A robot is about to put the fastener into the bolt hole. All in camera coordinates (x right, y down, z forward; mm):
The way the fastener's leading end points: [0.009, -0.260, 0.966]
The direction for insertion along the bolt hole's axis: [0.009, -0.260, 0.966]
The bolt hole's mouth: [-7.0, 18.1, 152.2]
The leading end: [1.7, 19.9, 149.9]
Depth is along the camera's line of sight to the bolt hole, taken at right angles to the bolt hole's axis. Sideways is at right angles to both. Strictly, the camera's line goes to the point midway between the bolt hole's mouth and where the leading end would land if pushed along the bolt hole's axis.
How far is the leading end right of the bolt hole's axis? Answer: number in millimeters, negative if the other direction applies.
+8.8
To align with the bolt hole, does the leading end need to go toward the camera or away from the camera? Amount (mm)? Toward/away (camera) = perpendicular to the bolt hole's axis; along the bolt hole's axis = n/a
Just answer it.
toward, 0.5 mm
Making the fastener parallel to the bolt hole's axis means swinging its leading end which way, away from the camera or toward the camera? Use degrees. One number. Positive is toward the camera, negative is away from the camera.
0
